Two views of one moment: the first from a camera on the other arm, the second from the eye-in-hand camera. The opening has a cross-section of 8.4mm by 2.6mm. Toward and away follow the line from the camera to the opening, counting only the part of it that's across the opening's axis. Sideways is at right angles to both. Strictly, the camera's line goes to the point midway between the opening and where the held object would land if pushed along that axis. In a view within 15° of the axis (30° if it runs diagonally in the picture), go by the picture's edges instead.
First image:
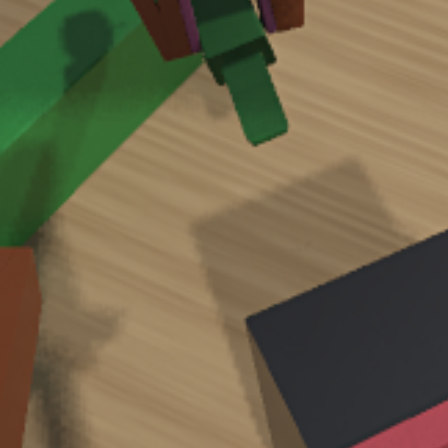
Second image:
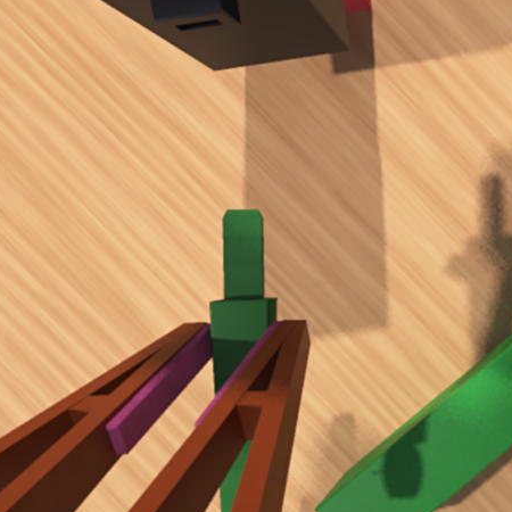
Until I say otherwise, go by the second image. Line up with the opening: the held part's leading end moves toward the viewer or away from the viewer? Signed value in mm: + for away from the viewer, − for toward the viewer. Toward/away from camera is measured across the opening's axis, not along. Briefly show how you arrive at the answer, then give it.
The second image: tip at (242, 209), opening at (199, 25)
The first image: tip at (269, 138), opening at (362, 280)
Let g be the gap along the axis, d the offset away from the second image's camera, and s the offset to the right in the second image
s ≈ 3.1 mm
In the second image it looks 35.0 mm out along the axis: 0.91 g + 0.41 d - 0.01 s = 35.0
In the first image it looks 28.0 mm out along the axis: 0.87 g - 0.49 d - 0.11 s = 28.0
Solving: g = 35.9 mm, d = 5.8 mm
Final answer: -5.8

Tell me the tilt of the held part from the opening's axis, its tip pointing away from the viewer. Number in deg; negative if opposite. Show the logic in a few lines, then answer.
If it were straight, the held part would be seen about 81° from end-on
It's seen about 85° from end-on
Its rear end leans 85 - 81 = 4° away from the viewer, so its tip points toward the viewer
Final answer: -4

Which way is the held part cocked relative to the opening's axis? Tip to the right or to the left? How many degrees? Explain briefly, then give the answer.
Tip at (242, 209)
30 mm back along its center line: (245, 356)
If it were straight, that would be at (263, 355)
The difference has a component of 18.4 px to the left
At about 5.49 px/mm, that's 18.4 / 5.49 = 3.4 mm
Its rear end leans asin(3.4 / 30) = 7° that way, so its tip points to the right
Final answer: 7° right

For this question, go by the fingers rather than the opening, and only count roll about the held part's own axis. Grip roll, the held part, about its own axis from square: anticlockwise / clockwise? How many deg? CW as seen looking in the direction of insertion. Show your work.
Across its tip, its midline runs from (227, 209) to (257, 209)
Square in the fingers, that would run from (229, 210) to (256, 209)
So it's rolled about 12° clockwise
Final answer: 12° clockwise

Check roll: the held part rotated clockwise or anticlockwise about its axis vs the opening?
clockwise
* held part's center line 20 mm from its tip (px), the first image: (239, 54)
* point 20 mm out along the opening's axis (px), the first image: (307, 182)
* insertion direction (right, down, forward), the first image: [0.49, 0.67, -0.56]
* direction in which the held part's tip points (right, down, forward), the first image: [0.37, 0.71, -0.60]
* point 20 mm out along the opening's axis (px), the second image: (213, 126)
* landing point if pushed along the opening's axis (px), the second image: (218, 38)
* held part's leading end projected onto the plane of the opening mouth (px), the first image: (362, 303)

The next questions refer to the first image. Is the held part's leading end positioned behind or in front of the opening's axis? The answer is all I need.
behind

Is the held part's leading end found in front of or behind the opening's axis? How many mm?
6.2 mm behind
